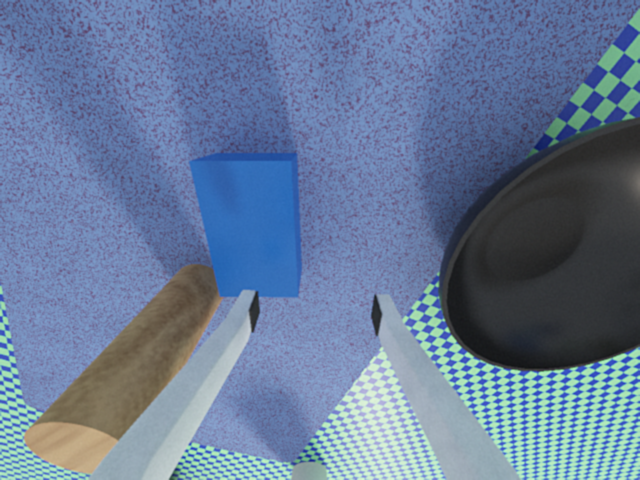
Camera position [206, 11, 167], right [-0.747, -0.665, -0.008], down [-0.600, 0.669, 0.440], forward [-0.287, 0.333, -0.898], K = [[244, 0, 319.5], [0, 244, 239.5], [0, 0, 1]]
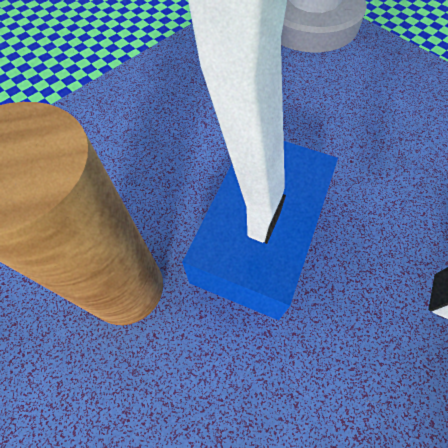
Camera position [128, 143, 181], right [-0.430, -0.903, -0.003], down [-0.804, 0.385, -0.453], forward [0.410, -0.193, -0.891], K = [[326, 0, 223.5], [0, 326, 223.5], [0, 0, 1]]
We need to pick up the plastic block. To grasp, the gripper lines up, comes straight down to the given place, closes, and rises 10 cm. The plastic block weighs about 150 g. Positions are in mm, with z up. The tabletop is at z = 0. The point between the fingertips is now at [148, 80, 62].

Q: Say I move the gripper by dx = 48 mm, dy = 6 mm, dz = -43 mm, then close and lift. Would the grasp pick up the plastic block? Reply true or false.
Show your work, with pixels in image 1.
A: Open fingertips: [209, 225] and [303, 228]
Their height above the table: 19 mm
Way in: clear.
The fingers overlap it by 16 mm from their tips.
Width at the pads: 53 mm
Once gripped, the pads press on it head-on.
Weight: about 150 g
Center of mass: [257, 226], 1 mm horizontally from the middle of where it's gripped
The pads can hold that.
Answer: true
